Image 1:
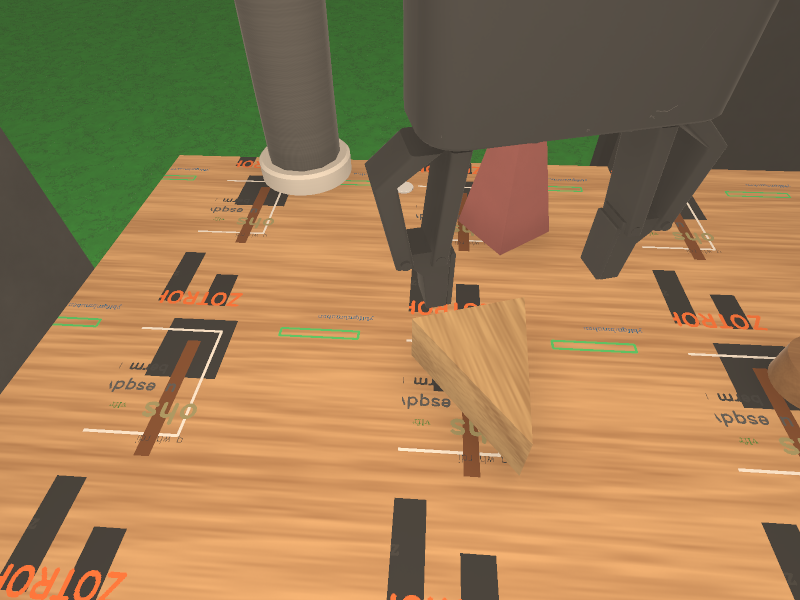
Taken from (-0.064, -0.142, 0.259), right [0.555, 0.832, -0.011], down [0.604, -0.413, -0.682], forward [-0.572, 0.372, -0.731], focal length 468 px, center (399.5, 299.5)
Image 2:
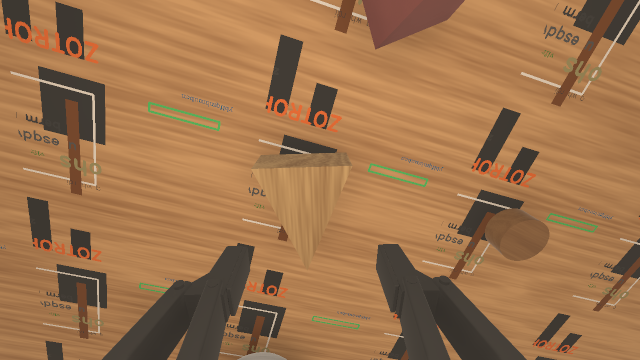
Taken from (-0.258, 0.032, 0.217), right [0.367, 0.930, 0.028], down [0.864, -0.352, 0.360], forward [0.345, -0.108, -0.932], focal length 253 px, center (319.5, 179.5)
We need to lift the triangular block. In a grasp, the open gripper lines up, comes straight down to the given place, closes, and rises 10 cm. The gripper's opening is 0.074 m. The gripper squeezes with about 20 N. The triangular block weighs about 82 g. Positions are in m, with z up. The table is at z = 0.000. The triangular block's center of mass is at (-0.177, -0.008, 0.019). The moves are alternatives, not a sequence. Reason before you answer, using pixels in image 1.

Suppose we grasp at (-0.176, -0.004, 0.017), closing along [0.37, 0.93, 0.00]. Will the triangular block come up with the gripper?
Open fingertips: (430, 376) and (544, 355)
Their height above the table: 0.017 m
Way in: clear.
The fingers overlap it by 0.021 m from their tips.
Width at the pads: 0.056 m
Once gripped, the pads press on it about 20° from head-on.
Weight: about 82 g
Center of mass: (483, 365), 0.001 m horizontally from the middle of where it's gripped
The pads can hold that.
Answer: Yes.

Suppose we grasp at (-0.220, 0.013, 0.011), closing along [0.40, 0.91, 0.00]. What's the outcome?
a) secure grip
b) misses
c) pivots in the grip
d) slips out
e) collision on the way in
Open fingertips: (412, 323) and (514, 309)
Their height above the table: 0.011 m
Way in: clear.
Between the pads: nothing. They close 0.005 m to the side of it.
Answer: b

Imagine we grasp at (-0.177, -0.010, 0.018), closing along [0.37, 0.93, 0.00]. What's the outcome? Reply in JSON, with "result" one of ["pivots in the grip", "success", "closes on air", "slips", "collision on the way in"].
Open fingertips: (422, 377) and (536, 356)
Their height above the table: 0.018 m
Way in: clear.
The fingers overlap it by 0.020 m from their tips.
Width at the pads: 0.055 m
Once gripped, the pads press on it about 20° from head-on.
Weight: about 82 g
Center of mass: (483, 365), 0.000 m horizontally from the middle of where it's gripped
The pads can hold that.
Answer: {"result": "success"}

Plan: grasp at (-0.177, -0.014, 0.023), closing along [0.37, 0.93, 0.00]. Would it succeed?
Open fingertips: (417, 376) and (533, 354)
Their height above the table: 0.023 m
Way in: clear.
The fingers overlap it by 0.015 m from their tips.
Width at the pads: 0.054 m
Once gripped, the pads press on it about 20° from head-on.
Weight: about 82 g
Center of mass: (483, 365), 0.002 m horizontally from the middle of where it's gripped
The pads can hold that.
Answer: Yes

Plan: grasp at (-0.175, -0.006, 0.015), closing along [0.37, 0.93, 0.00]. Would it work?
Open fingertips: (429, 380) and (543, 359)
Their height above the table: 0.015 m
Way in: clear.
The fingers overlap it by 0.023 m from their tips.
Width at the pads: 0.054 m
Once gripped, the pads press on it about 20° from head-on.
Weight: about 82 g
Center of mass: (483, 365), 0.001 m horizontally from the middle of where it's gripped
The pads can hold that.
Answer: Yes

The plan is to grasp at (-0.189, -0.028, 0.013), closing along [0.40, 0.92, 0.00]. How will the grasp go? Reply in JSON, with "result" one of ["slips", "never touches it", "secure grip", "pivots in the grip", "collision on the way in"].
Open fingertips: (387, 381) and (502, 362)
Their height above the table: 0.013 m
Way in: a finger hits the triangular block at (513, 349).
Answer: {"result": "collision on the way in"}
